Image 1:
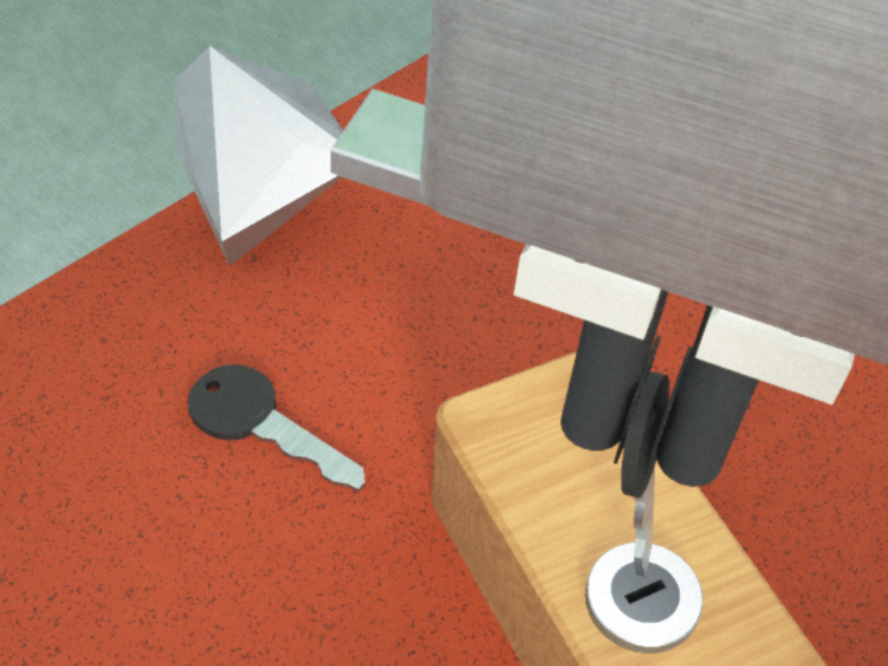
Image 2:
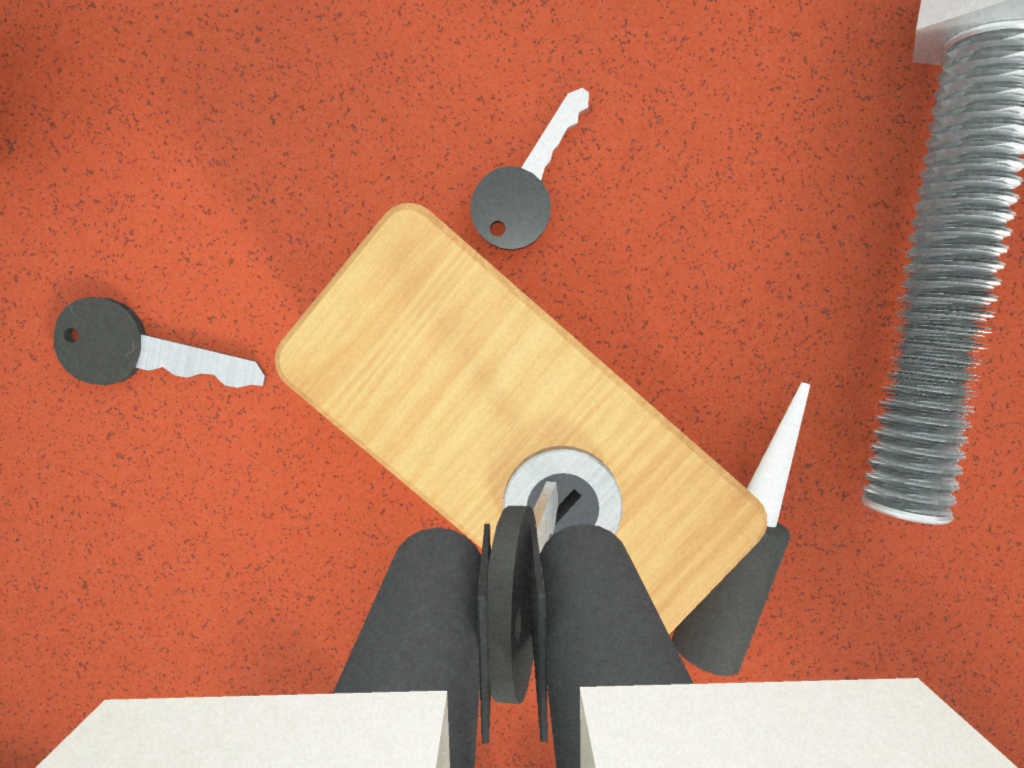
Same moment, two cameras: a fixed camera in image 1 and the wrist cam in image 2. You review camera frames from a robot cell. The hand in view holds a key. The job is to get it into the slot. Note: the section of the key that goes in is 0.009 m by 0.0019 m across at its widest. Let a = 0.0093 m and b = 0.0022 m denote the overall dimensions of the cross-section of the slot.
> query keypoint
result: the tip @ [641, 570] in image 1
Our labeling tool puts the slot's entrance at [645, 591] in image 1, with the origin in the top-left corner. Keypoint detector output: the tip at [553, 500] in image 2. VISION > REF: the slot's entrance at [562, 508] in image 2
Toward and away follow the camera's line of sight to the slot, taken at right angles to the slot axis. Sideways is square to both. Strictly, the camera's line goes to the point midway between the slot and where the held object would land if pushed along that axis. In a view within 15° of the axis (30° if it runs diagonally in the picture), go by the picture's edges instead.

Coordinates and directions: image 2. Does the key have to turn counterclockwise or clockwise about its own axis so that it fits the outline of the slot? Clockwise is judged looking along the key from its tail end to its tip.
Clockwise
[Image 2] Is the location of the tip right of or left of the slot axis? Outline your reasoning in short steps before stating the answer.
Tip at [553, 500], slot at [562, 508]
Gap along the axis ≈ 3.0 mm
Pushed straight in, it lands at [552, 495]
Its miss has a component of 8.0 px left
Scale that way ≈ 4.88 px/mm
Offset = 8.0 / 4.88 = 1.6 mm
Final answer: Left
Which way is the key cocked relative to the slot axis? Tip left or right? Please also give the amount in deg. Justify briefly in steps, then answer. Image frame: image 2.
Tip at [553, 500]
50 mm back along its center line: [508, 617]
If it were straight, that would be at [572, 628]
The difference has a component of 61.0 px left
At about 8.35 px/mm, that's 61.0 / 8.35 = 7.3 mm
Its tail end leans asin(7.3 / 50) = 8° that way, so its tip points right
Final answer: Right, 8 degrees
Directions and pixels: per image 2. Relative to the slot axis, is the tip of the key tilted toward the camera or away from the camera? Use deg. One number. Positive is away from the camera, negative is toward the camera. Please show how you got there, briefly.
Tip at [553, 500]
50 mm back along its center line: [508, 617]
If it were straight, that would be at [572, 628]
The difference has a component of 18.6 px toward the camera
At about 7.94 px/mm, that's 18.6 / 7.94 = 2.3 mm
Its tail end leans asin(2.3 / 50) = 3° that way, so its tip points away from the camera
Final answer: 3
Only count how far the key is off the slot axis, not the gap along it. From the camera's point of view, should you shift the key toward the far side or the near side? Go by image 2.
The far side
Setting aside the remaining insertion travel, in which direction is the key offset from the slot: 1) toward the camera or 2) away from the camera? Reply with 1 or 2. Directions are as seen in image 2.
1
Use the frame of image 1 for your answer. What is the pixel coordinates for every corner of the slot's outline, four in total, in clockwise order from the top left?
[623, 595], [661, 579], [666, 587], [629, 604]
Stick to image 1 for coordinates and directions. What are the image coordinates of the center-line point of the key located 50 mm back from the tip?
[646, 417]
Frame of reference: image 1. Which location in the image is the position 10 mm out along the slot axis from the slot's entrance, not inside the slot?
[653, 568]
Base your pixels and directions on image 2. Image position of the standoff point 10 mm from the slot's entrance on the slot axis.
[566, 525]
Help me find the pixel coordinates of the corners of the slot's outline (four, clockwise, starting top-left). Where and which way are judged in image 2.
[573, 488], [582, 495], [551, 528], [543, 521]
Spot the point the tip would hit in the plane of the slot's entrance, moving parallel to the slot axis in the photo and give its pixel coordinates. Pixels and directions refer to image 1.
[639, 577]
